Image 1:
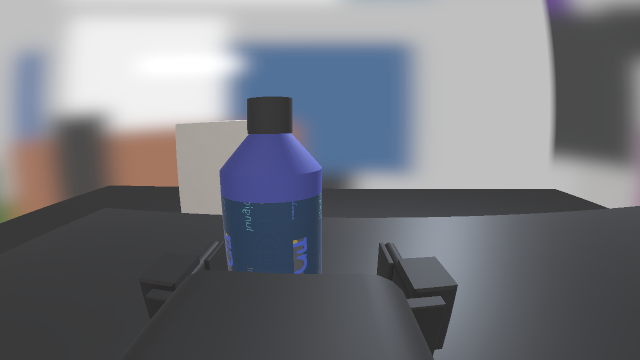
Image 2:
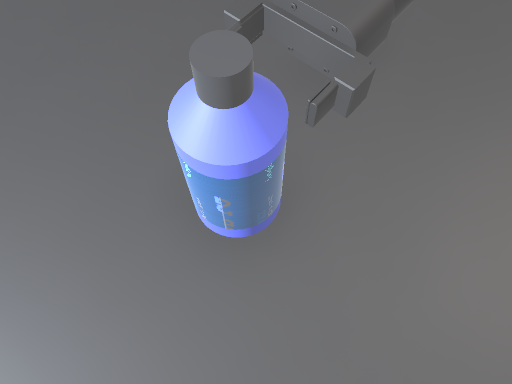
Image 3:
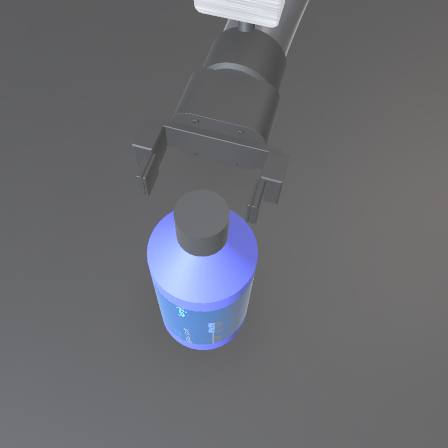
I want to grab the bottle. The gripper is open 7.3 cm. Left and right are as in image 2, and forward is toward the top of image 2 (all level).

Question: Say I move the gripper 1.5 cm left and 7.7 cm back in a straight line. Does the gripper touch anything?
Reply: Yes
